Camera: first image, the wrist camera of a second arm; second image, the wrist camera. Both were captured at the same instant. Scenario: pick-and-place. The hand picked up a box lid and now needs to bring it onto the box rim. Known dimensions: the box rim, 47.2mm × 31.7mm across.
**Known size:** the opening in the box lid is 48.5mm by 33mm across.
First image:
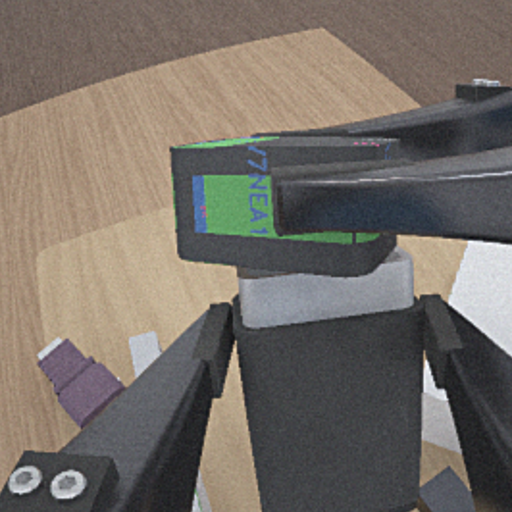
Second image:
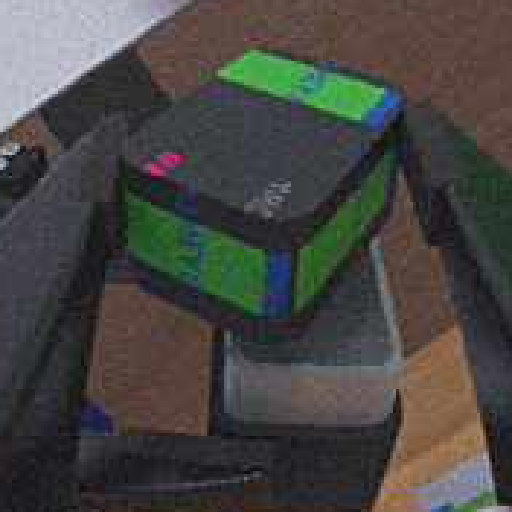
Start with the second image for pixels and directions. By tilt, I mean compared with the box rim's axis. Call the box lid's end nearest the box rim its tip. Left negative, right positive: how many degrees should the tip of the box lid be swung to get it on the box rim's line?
-2°
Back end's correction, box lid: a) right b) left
a
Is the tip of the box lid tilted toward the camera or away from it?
away
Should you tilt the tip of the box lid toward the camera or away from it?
toward
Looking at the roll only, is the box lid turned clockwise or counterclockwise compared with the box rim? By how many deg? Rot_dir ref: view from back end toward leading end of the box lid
31° clockwise
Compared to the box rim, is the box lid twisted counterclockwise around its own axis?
No
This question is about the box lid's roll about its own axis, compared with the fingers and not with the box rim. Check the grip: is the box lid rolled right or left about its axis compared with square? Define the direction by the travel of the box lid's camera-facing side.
Left
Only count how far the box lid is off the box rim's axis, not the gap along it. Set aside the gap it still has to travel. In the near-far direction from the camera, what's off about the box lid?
It's too far from the camera.
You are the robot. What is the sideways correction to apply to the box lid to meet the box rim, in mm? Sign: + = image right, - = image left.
+9 mm
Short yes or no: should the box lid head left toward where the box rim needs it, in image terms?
No
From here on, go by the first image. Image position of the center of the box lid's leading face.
[289, 249]
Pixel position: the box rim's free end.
[319, 255]
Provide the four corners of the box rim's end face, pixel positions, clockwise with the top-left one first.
[234, 252], [382, 235], [418, 259], [237, 281]
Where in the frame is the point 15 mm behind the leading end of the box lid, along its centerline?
[287, 192]
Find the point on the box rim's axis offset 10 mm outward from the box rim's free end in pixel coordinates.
[316, 220]
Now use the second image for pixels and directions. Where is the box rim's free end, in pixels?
[310, 289]
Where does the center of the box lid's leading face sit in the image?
[268, 239]
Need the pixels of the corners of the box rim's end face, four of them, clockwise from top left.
[231, 215], [373, 222], [408, 378], [226, 372]
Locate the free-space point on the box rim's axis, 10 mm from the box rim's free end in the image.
[316, 248]
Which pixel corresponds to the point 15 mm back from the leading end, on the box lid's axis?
[272, 178]
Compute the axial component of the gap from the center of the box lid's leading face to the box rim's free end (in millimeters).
5
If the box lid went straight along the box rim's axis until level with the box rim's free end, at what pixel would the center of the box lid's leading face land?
[266, 258]
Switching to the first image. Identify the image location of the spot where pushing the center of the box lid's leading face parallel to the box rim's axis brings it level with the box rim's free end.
[290, 266]
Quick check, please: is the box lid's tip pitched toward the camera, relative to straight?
No
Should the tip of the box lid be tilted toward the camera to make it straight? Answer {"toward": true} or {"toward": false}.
{"toward": true}
